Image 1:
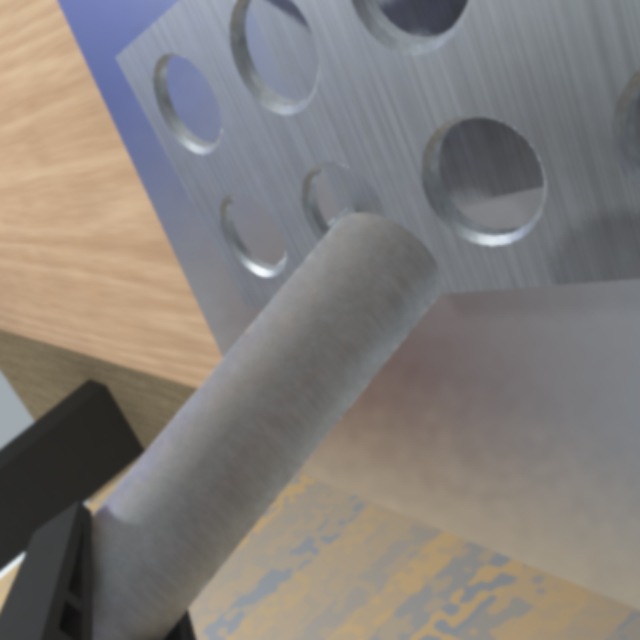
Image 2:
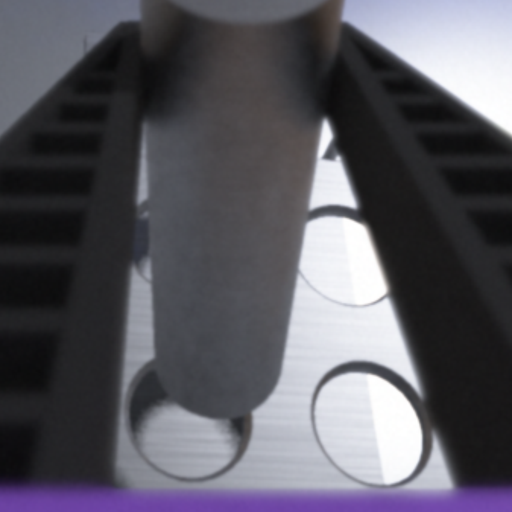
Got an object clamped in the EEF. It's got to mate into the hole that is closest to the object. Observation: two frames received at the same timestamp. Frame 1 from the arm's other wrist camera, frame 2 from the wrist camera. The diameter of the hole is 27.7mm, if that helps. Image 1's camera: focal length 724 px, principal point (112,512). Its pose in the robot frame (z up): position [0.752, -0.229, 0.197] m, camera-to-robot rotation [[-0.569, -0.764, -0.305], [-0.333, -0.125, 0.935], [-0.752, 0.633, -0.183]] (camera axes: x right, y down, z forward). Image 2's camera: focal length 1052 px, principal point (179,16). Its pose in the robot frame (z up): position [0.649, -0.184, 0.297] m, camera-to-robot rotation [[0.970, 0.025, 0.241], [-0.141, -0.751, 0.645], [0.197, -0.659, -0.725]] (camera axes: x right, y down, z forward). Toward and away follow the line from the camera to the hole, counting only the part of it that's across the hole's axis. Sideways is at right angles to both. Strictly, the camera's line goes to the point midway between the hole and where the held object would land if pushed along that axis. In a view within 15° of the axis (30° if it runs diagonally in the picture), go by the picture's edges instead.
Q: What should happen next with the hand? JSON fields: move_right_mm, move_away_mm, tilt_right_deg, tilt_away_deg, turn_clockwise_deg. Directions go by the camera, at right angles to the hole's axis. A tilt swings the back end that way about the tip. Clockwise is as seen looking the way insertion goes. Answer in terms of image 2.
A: {"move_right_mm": 0.2, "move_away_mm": -0.2, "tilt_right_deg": 10, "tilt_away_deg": 5, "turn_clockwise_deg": 0}
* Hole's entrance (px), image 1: (479,183)
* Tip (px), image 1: (383,263)
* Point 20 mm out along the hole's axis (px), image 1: (419,233)
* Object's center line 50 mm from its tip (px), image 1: (240,438)
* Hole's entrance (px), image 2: (188,413)
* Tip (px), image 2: (218,355)
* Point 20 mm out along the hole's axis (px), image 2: (207,378)
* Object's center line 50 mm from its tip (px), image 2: (226,231)
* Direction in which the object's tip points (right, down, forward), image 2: [0.00, 0.67, 0.74]
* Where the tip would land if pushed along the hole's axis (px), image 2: (188,412)
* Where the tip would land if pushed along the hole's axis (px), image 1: (478,183)
